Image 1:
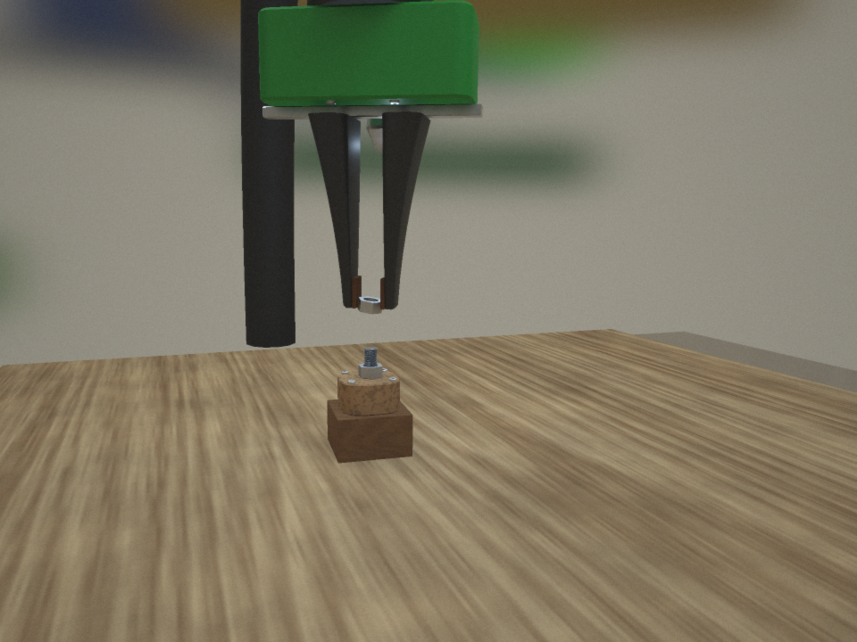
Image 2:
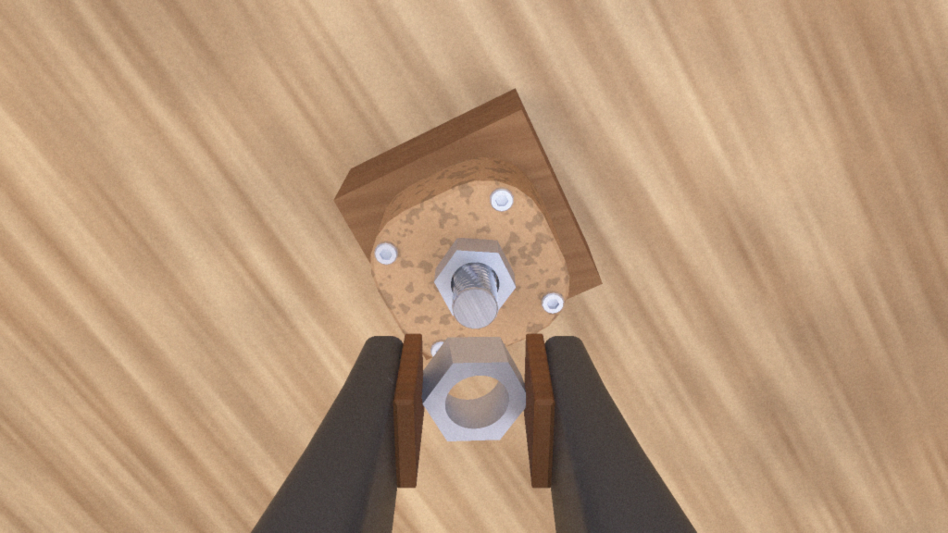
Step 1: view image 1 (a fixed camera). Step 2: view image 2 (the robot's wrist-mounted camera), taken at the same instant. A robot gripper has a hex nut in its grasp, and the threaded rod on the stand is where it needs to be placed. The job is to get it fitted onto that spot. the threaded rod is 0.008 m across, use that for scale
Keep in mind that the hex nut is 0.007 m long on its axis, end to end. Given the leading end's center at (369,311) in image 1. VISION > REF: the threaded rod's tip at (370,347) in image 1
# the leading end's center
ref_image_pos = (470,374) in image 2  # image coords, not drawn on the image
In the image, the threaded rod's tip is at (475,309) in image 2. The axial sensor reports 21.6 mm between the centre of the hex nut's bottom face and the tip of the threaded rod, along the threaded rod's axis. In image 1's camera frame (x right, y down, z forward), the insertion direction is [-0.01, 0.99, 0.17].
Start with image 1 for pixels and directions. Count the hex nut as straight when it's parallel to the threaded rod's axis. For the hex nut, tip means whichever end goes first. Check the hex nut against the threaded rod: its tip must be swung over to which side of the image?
Right
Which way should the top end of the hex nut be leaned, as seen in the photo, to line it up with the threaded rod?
Left
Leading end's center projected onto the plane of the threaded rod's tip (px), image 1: (369,347)
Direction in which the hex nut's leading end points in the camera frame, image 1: [-0.14, 0.95, 0.26]
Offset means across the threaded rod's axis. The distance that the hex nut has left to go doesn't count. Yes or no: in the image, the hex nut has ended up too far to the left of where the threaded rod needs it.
Yes
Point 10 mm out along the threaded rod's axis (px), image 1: (370,330)
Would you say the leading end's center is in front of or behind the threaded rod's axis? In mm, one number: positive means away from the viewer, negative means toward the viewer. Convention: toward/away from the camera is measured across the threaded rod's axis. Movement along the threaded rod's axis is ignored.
0.2
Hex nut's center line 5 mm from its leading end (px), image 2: (475,394)
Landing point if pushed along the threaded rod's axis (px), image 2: (470,309)
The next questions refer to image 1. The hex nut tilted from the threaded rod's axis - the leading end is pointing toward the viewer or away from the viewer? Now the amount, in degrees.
Away, 6°
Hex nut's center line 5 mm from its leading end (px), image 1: (370,302)
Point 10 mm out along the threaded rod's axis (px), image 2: (475,336)
